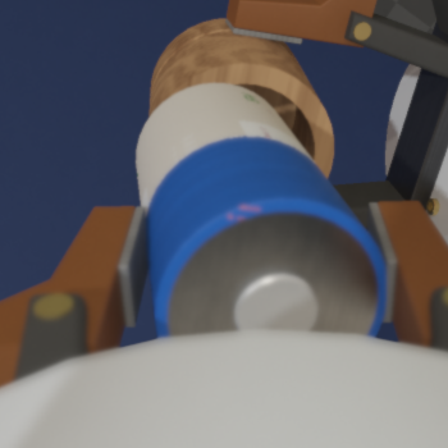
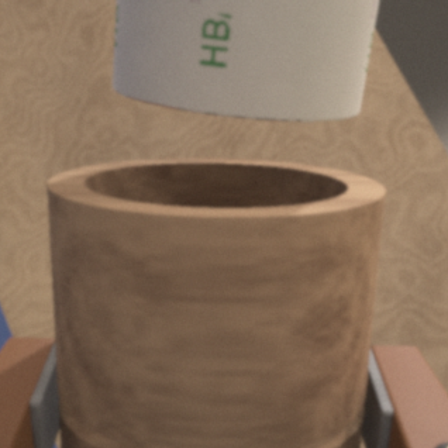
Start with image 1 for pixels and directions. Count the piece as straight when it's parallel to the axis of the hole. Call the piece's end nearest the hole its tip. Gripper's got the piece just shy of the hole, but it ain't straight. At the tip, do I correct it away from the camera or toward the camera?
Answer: Toward
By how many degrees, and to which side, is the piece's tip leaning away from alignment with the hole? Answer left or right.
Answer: 5 degrees, left
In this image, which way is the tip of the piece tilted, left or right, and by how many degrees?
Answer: Left, 5 degrees
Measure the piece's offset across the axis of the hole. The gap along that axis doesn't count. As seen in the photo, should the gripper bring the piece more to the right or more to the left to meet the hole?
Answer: It should bring it more to the right.
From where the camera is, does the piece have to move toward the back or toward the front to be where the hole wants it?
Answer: back
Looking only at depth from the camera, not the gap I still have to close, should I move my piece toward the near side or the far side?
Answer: Toward the far side.
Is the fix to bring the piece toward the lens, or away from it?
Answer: Away from the lens, 5 mm.
